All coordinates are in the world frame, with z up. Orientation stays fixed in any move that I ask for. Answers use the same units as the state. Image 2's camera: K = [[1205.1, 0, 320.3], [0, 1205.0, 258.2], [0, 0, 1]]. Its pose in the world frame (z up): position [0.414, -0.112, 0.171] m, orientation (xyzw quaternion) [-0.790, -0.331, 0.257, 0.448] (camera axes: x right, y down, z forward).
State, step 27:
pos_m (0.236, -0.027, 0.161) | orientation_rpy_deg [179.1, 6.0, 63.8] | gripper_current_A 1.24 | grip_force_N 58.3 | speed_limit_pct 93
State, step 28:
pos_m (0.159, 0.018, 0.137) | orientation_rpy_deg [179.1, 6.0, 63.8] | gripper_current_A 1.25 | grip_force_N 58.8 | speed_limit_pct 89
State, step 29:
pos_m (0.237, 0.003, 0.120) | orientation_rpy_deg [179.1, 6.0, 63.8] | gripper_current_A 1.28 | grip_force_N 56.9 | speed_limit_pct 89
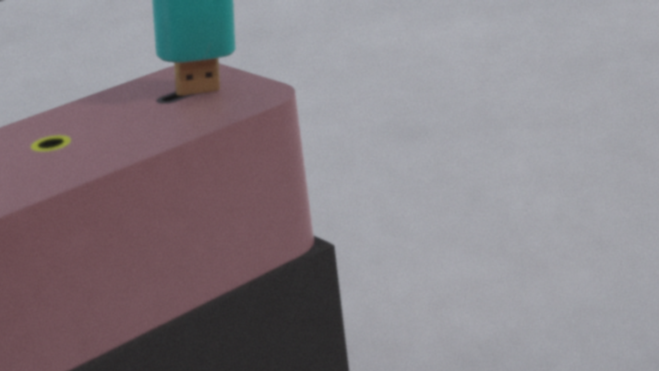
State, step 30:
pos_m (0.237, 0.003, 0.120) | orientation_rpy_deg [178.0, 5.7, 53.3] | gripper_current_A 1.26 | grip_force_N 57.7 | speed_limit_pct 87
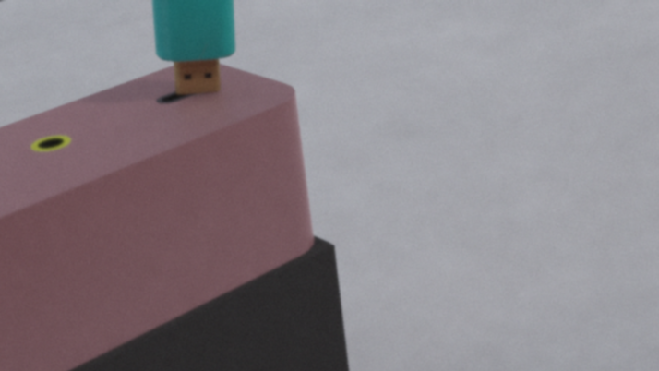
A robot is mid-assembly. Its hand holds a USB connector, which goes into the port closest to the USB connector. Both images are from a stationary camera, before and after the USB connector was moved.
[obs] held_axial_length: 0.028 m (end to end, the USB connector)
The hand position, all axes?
(0.237, 0.003, 0.120)
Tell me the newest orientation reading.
[178.0, 5.7, 53.3]
